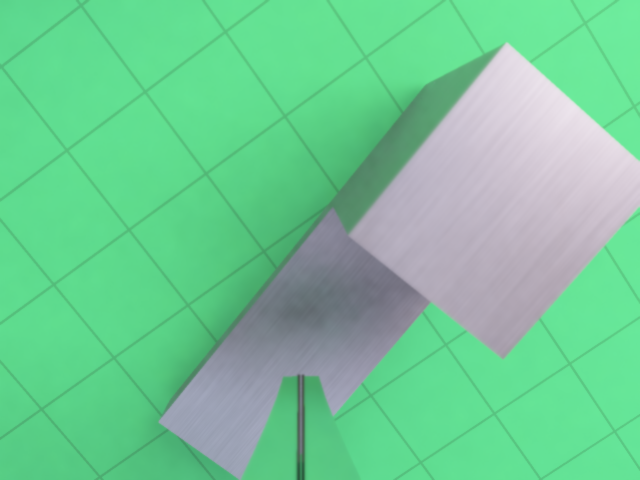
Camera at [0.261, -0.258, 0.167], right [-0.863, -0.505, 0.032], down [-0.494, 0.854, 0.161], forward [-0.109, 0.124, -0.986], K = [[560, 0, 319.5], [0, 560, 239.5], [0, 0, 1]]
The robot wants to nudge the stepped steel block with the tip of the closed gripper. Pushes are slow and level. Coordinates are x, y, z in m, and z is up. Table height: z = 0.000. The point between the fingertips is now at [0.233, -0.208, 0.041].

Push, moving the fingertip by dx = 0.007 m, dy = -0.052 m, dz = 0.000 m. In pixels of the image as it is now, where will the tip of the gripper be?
[389, 186]

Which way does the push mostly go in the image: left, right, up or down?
up

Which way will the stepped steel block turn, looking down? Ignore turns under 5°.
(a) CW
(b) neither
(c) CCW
a

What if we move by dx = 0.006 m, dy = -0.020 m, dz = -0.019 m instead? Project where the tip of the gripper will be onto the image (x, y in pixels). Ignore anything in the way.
[318, 288]

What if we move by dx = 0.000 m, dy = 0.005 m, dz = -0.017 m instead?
[292, 379]
